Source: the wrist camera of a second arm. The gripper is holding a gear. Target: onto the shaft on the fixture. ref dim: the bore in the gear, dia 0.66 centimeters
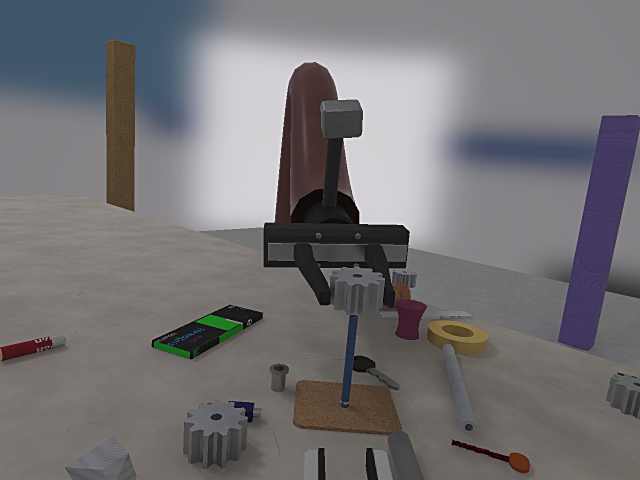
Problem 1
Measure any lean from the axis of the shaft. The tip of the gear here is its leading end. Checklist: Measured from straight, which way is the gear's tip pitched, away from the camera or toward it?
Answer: The tip is pitched 7° away from the camera.

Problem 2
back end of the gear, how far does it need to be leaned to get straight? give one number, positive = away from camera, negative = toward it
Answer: +7°
